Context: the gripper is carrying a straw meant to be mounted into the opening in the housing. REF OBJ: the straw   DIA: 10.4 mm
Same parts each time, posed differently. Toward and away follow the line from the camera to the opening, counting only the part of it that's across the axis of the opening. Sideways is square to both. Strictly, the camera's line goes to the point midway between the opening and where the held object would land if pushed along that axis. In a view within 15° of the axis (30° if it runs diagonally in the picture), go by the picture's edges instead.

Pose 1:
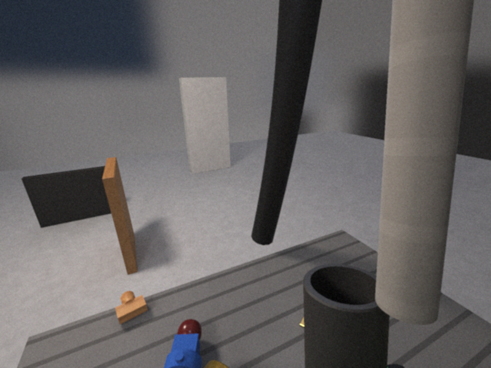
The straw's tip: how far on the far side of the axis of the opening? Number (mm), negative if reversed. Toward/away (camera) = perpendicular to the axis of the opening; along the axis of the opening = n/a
-6.7
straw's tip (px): x=404, y=305
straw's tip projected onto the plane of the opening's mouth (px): x=404, y=314
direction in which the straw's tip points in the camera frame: [0.05, 0.98, 0.18]

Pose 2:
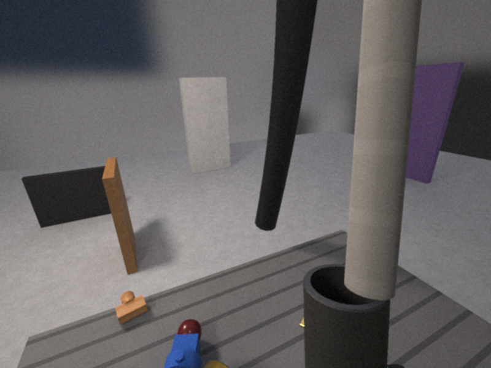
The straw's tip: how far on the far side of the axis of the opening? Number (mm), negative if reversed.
-2.4
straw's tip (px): x=368, y=287
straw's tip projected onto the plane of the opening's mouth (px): x=368, y=293
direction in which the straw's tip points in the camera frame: [-0.03, 1.00, 0.09]

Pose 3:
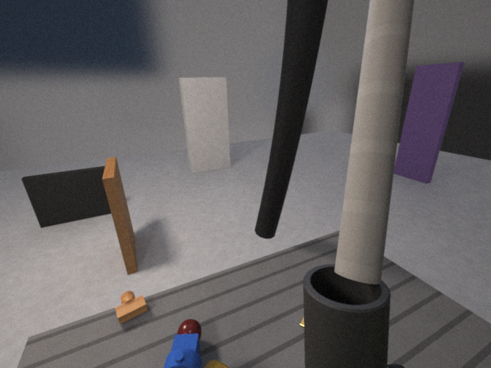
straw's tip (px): x=356, y=276
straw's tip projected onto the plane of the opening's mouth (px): x=356, y=282
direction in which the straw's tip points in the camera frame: [-0.16, 0.99, -0.07]

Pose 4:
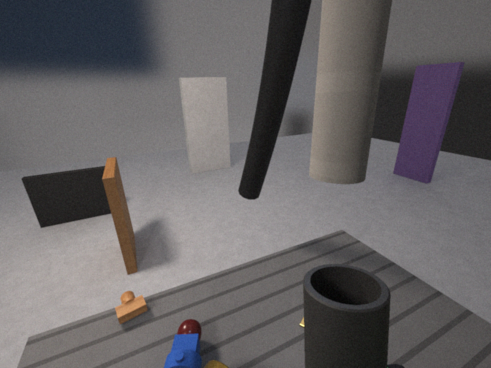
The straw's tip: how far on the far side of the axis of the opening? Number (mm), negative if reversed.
-8.5
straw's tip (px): x=336, y=176
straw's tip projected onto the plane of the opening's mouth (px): x=335, y=303
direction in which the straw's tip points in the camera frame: [0.01, 0.95, 0.31]

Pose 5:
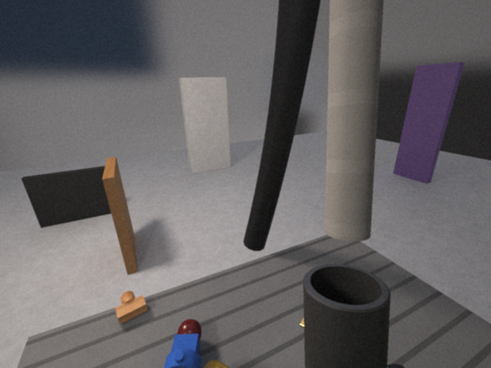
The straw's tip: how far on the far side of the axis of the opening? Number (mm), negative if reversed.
2.4
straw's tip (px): x=346, y=233
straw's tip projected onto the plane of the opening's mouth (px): x=346, y=278
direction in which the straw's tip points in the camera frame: [0.03, 0.99, 0.16]

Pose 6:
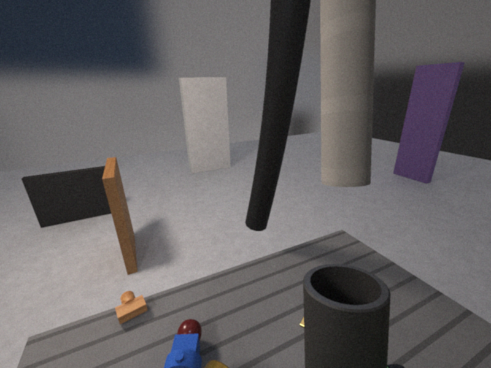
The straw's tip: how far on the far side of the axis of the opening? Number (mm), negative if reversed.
0.0
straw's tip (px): x=345, y=182
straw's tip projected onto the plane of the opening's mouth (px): x=344, y=283
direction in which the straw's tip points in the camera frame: [0.06, 0.98, 0.17]

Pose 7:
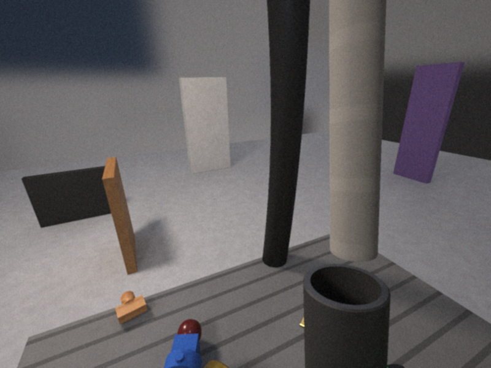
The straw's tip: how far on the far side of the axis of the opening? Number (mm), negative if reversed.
0.0
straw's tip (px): x=353, y=251
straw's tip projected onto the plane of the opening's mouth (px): x=352, y=284
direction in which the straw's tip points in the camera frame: [0.06, 0.98, 0.17]

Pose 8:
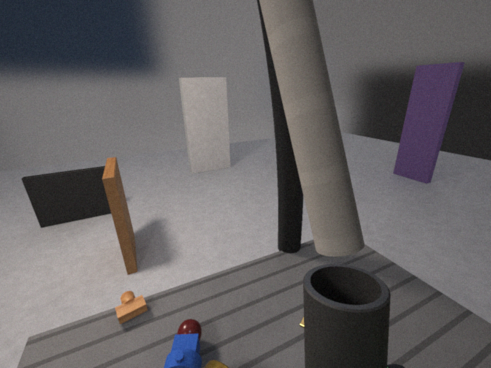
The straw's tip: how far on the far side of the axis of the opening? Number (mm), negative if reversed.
-4.3
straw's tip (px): x=339, y=246
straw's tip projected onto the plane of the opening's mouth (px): x=339, y=292
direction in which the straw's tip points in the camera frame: [0.24, 0.97, 0.07]
